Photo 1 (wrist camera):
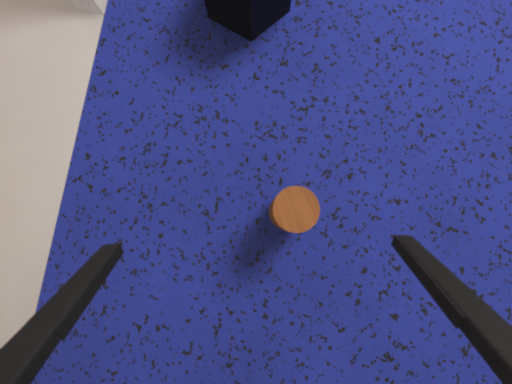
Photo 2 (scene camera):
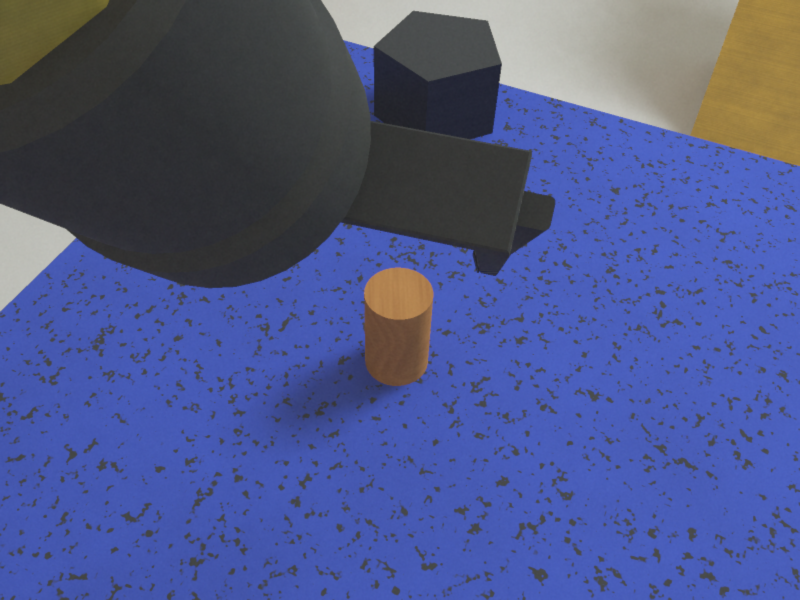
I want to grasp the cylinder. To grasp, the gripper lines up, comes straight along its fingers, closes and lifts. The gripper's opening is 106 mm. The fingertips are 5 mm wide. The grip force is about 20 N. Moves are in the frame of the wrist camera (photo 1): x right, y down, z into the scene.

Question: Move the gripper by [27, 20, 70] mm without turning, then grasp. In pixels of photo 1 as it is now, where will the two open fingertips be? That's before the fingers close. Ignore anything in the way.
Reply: [219, 252] and [372, 247]

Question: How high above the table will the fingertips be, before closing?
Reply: 11 mm

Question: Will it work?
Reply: No
